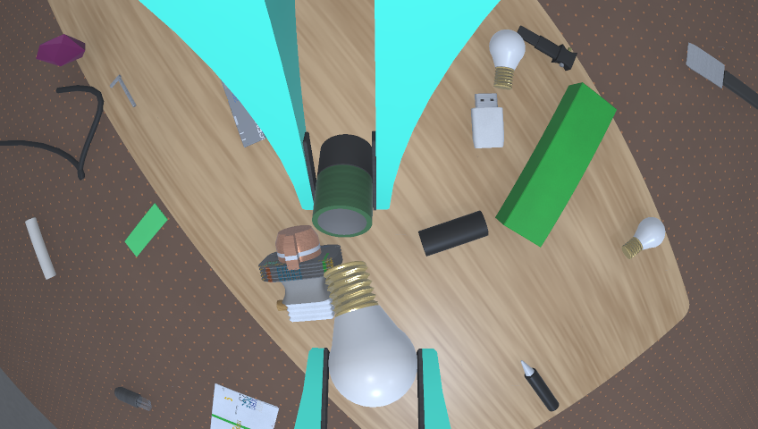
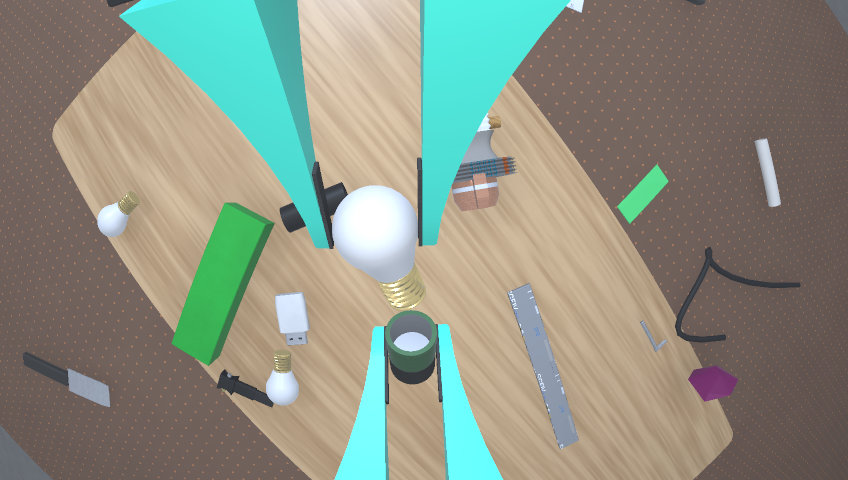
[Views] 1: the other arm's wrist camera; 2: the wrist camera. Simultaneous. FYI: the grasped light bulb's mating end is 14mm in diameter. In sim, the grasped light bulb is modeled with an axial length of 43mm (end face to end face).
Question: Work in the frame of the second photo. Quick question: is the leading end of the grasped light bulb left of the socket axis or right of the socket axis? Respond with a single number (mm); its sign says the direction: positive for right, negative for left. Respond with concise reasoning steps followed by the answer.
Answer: Leading end at [407, 296], socket at [410, 332]
Gap along the axis ≈ 11.5 mm
Pushed straight in, it lands at [408, 313]
Its miss has a component of 1.4 px left
Scale that way ≈ 2.8 px/mm
Offset = 1.4 / 2.8 = 0.5 mm
Answer: -0.5
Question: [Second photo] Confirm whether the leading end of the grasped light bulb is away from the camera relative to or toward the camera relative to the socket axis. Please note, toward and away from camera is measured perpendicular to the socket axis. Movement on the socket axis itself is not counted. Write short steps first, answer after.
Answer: The second photo: leading end at [407, 296], socket at [410, 332]
The first photo: leading end at [344, 268], socket at [342, 222]
Let g be the gap along the axis, d the offset away from the second photo's camera, and s the offset to the right in the second photo
s ≈ -0.5 mm
In the second photo it looks 12.3 mm out along the axis: 0.46 g + 0.89 d = 12.3
In the first photo it looks 13.9 mm out along the axis: 0.85 g + 0.52 d + 0.07 s = 13.9
Solving: g = 11.6 mm, d = 7.8 mm
Answer: away
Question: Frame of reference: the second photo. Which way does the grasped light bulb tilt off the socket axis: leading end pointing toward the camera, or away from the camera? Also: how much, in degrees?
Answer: toward, 13 degrees
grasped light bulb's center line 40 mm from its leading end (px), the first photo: [383, 395]
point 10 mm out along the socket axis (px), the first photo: [340, 252]
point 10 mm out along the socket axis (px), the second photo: [410, 318]
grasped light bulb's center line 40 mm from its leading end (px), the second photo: [362, 202]
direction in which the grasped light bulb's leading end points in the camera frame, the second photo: [0.30, 0.75, 0.59]
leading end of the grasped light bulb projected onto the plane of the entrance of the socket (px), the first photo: [346, 235]
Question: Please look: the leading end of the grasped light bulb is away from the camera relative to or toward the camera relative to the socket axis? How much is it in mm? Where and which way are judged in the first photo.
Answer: away, 7.8 mm
